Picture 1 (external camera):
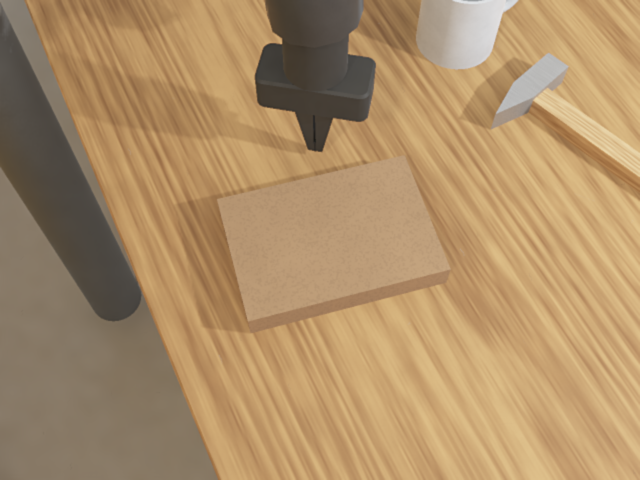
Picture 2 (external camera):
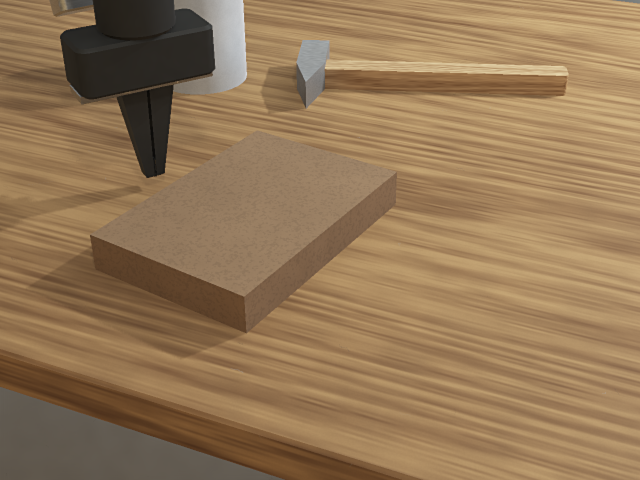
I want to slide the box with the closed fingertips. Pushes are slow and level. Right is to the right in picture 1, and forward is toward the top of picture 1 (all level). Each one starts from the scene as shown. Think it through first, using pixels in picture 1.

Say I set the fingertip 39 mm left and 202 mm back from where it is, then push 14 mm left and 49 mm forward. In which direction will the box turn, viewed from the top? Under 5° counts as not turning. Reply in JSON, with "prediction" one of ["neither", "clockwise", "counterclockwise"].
Center of mass: (330, 240)
Path: (266, 354) to (251, 298)
Looking along the push, its line passes 78 mm left of the center of mass.
Pushing on the left turns it clockwise.
Answer: {"prediction": "clockwise"}

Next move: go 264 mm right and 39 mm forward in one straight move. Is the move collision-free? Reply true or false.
Path of the gripper's tip: (316, 147) to (593, 113)
Height above the table: 10 mm to 10 mm
After 162 mm, a finger hits the hammer at (495, 113).
Answer: false

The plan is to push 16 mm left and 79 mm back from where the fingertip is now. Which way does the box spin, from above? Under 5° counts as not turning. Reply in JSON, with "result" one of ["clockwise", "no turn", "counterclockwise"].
Center of mass: (330, 240)
Path: (316, 147) to (298, 220)
Looking along the push, its line passes 32 mm right of the center of mass.
Pushing on the right turns it counterclockwise.
Answer: {"result": "counterclockwise"}

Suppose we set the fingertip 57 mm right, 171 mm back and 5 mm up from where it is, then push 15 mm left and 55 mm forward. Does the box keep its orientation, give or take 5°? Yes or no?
Center of mass: (330, 240)
Path: (385, 315) to (364, 256)
Looking along the push, its line passes 23 mm right of the center of mass.
Pushing on the right turns it counterclockwise.
Answer: No

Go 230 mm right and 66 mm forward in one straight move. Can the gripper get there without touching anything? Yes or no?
Path of the gripper's tip: (316, 147) to (553, 91)
Height above the table: 10 mm to 10 mm
After 173 mm, a finger hits the hammer at (502, 103).
Answer: No

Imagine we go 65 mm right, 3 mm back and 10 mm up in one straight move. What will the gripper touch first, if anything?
Path of the gripper's tip: (316, 147) to (387, 144)
Height above the table: 10 mm to 20 mm
Nothing is in the way.
Answer: Nothing

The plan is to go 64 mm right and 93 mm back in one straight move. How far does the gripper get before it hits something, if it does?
Path of the gripper's tip: (316, 147) to (389, 235)
Height above the table: 10 mm to 10 mm
After 33 mm, a finger hits the box at (345, 168).
Answer: About 33 mm
